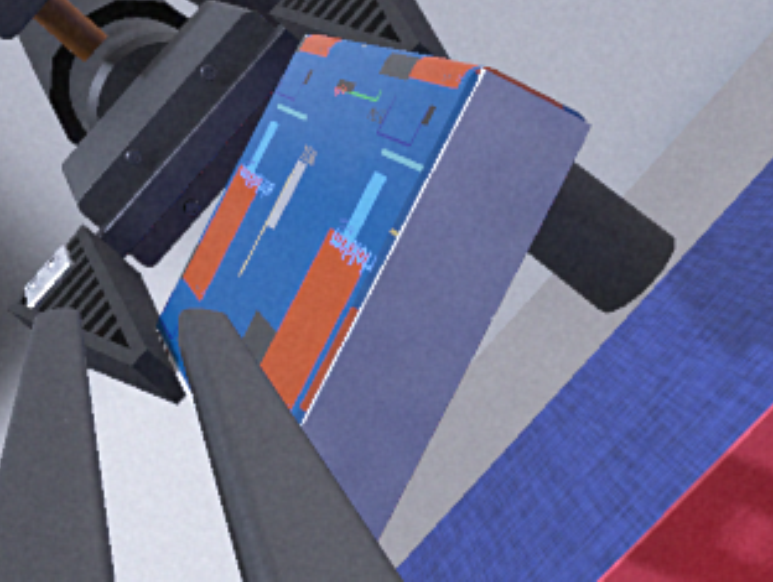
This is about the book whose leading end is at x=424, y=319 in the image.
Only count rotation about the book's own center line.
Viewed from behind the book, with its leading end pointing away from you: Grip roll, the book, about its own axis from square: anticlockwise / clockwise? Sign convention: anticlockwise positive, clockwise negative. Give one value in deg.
-14

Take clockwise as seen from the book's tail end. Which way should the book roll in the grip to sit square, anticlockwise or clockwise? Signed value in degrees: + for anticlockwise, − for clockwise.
+14

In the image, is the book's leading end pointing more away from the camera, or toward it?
Toward

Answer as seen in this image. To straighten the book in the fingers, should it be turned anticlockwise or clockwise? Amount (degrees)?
Clockwise, 14°
